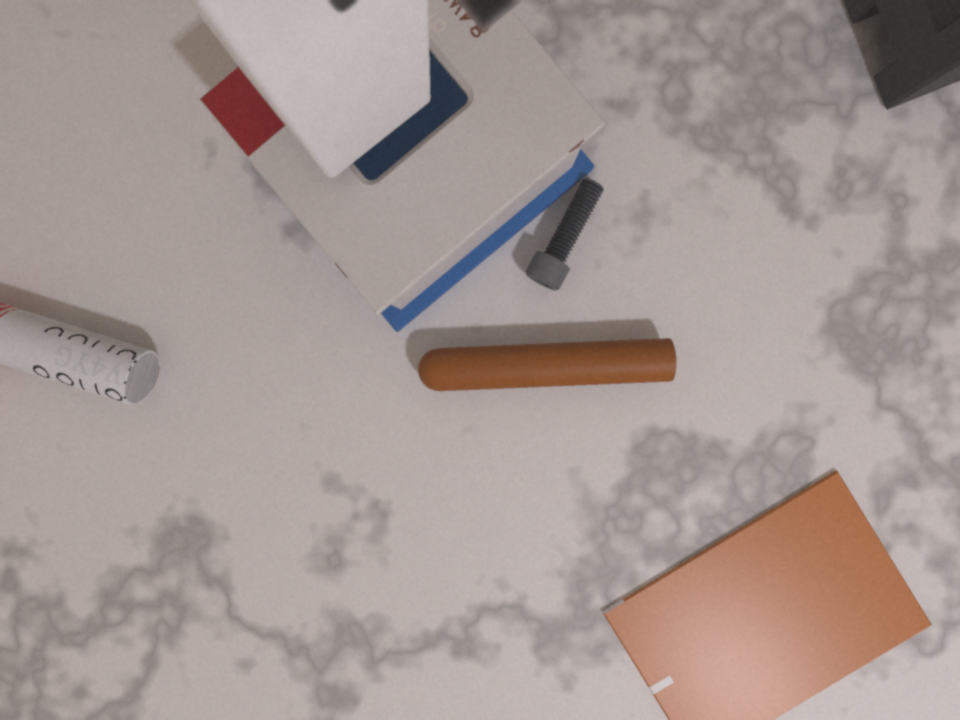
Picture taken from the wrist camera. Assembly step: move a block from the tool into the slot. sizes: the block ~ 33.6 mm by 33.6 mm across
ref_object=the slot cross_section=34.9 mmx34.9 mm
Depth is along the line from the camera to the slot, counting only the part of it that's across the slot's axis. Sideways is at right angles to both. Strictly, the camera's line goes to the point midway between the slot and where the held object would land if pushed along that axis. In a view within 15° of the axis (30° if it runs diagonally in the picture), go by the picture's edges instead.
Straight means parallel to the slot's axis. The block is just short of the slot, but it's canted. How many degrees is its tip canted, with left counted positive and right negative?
+3°

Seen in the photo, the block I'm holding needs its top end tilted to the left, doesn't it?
Yes

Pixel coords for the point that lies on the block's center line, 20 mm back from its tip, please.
(324, 50)

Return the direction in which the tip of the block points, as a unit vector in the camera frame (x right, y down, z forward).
[-0.07, -0.06, 1.00]

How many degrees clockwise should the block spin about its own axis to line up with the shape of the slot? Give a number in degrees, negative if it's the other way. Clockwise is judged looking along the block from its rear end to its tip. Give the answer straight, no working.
-1

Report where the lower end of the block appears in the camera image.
(339, 85)

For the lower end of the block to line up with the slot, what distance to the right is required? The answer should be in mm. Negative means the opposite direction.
+8.6

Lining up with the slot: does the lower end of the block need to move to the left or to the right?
Right

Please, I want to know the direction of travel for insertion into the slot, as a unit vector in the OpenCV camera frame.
[0.01, -0.01, 1.00]

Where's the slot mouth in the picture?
(377, 88)

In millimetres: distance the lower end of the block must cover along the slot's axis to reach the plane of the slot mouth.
5.8 mm

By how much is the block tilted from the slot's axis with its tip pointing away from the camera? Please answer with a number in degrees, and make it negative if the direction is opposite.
+5

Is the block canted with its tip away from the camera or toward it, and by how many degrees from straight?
Tip away from the camera, 5°

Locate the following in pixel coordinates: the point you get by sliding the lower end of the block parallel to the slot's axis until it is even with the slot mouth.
(344, 95)
